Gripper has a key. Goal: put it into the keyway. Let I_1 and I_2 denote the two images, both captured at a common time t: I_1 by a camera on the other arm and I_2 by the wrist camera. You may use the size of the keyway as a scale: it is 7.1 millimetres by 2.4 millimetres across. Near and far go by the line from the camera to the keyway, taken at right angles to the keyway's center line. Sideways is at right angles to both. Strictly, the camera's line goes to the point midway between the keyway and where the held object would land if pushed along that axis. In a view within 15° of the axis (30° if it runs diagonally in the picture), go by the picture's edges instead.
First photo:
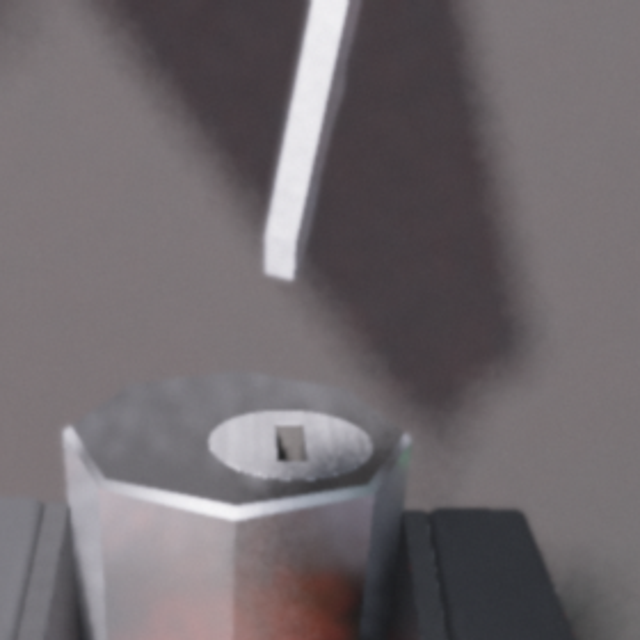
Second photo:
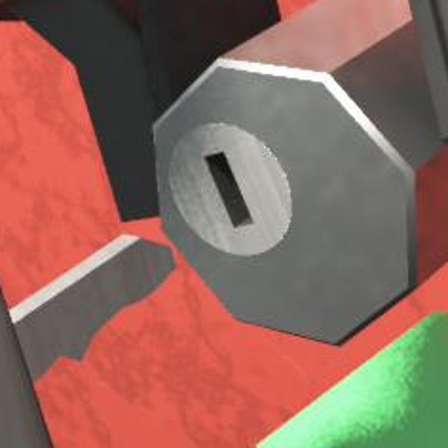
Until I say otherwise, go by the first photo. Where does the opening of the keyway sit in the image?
[290, 442]
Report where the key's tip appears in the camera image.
[282, 273]
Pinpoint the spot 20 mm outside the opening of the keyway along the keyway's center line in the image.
[304, 175]
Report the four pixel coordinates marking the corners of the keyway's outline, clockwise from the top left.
[274, 424], [303, 425], [308, 462], [276, 462]
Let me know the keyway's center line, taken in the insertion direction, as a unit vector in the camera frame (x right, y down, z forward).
[-0.01, 0.86, 0.50]
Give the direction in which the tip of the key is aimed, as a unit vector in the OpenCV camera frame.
[-0.18, 0.87, 0.46]
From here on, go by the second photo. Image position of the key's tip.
[165, 255]
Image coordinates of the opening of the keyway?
[229, 189]
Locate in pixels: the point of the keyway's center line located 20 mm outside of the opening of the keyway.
[101, 277]
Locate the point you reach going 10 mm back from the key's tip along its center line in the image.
[85, 310]
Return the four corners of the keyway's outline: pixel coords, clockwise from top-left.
[203, 156], [224, 151], [254, 223], [234, 228]
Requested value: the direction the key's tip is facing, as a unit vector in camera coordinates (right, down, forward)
[0.74, -0.40, 0.55]
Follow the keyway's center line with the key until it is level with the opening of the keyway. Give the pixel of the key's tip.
[244, 199]
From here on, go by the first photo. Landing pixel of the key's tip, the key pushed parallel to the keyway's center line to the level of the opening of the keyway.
[275, 436]
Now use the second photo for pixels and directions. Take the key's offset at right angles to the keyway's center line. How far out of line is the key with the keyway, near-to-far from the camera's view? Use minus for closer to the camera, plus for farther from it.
-1 mm
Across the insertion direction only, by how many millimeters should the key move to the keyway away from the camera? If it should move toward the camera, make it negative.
+1 mm
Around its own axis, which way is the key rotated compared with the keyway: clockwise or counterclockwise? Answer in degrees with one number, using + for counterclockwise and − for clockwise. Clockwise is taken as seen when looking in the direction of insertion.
-14.9
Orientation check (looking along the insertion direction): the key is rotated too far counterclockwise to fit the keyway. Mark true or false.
False
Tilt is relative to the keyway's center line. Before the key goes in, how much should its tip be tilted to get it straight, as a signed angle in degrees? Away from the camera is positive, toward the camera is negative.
+10.2°
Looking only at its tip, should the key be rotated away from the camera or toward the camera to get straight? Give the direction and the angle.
Away from the camera, 10.2°
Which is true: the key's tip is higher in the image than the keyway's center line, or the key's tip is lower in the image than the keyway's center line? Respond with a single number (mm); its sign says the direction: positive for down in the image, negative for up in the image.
2
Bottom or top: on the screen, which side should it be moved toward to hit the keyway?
top
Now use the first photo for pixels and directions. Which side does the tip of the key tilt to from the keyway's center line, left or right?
left
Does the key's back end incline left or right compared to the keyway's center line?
right
